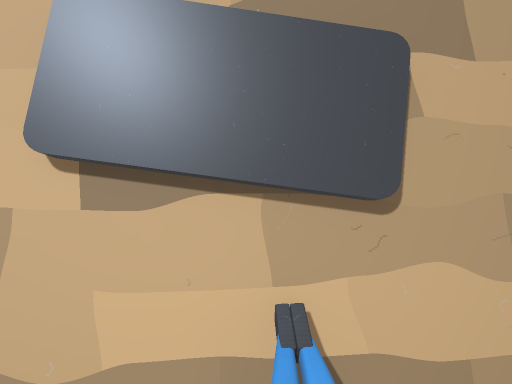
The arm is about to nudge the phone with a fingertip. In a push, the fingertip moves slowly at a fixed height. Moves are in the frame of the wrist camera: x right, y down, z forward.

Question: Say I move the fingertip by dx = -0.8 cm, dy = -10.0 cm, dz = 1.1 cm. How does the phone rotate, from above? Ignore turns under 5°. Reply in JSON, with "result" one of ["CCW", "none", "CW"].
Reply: {"result": "CCW"}
